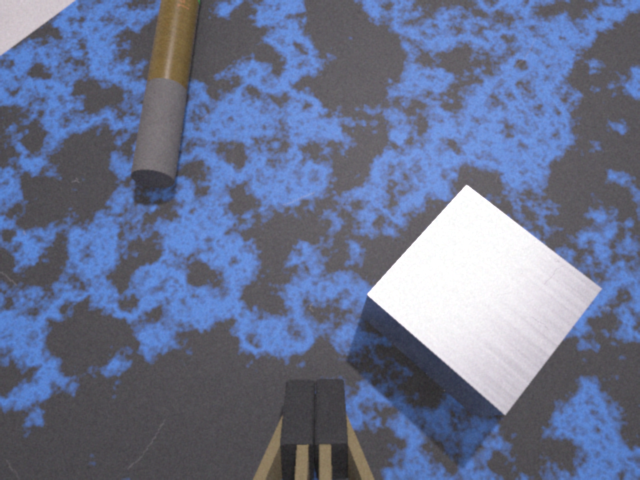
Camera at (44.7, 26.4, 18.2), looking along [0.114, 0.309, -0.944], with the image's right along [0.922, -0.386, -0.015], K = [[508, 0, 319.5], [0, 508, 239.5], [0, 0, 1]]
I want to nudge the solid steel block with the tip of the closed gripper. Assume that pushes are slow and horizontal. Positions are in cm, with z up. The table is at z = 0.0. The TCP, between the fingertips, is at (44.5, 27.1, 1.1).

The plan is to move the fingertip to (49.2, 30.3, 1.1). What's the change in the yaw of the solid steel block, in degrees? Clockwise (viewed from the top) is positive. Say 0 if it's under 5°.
41
